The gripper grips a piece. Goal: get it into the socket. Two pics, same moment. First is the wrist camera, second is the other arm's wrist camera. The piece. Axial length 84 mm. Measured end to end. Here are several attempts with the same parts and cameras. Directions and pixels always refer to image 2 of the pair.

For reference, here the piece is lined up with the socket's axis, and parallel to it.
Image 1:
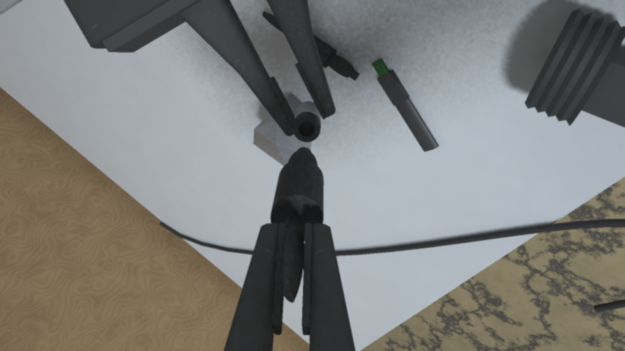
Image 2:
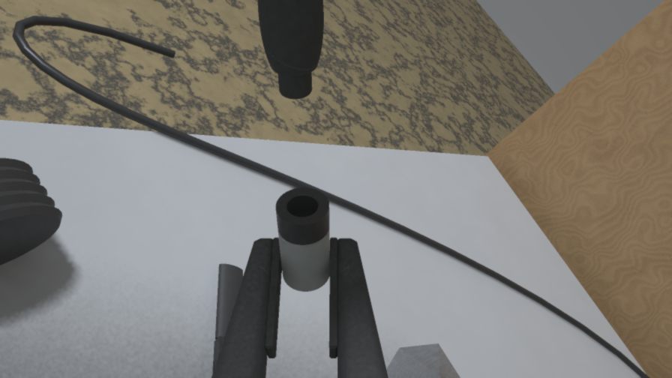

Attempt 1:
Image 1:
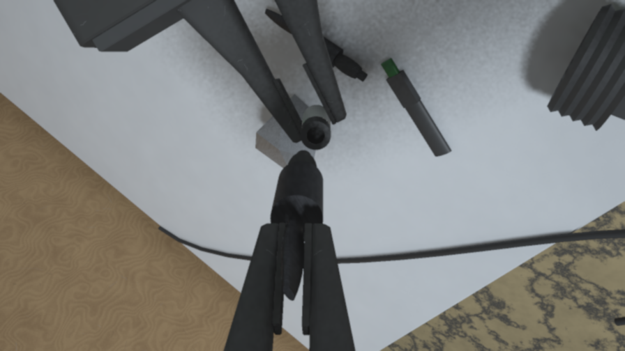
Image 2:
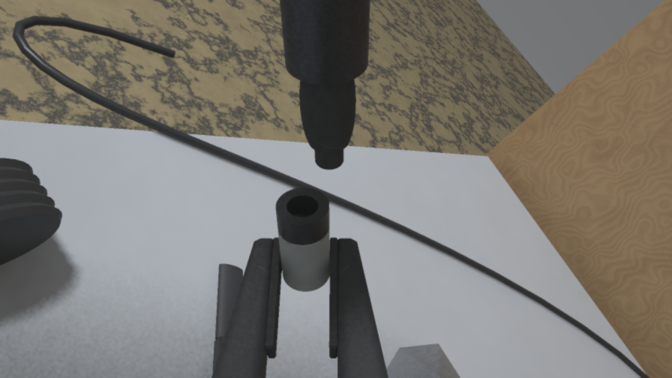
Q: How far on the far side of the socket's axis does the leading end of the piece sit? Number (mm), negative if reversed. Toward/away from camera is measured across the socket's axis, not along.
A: 1.7
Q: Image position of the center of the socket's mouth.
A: [302, 205]
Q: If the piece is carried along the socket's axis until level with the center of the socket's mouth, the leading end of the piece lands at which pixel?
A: [329, 199]
